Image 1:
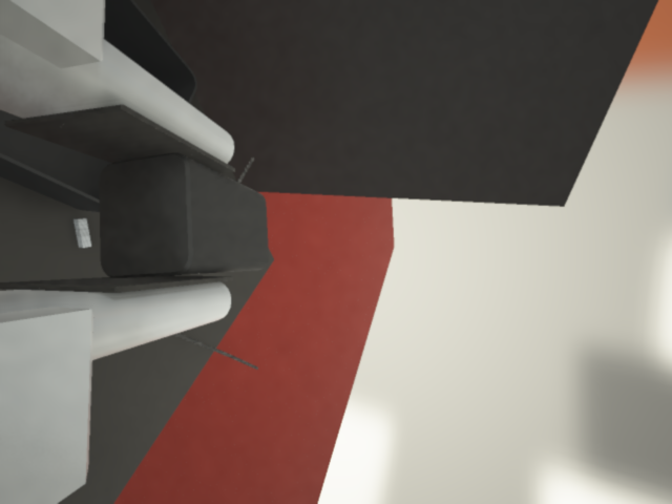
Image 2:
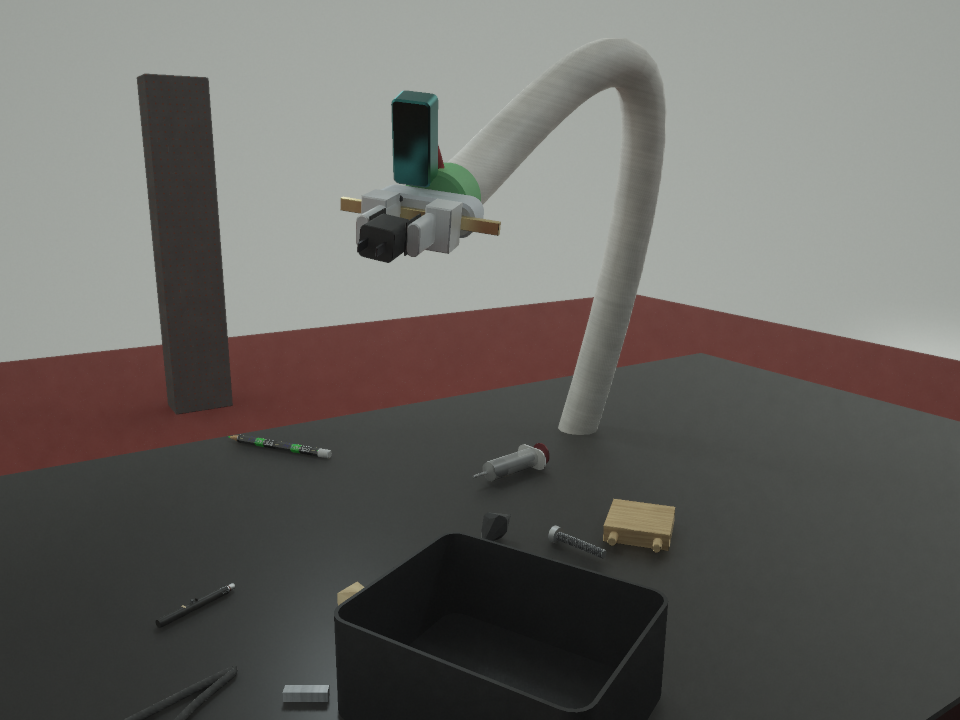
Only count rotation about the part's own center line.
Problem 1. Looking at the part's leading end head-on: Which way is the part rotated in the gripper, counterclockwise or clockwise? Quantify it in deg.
4° clockwise
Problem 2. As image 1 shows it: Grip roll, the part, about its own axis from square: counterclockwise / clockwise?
Counterclockwise
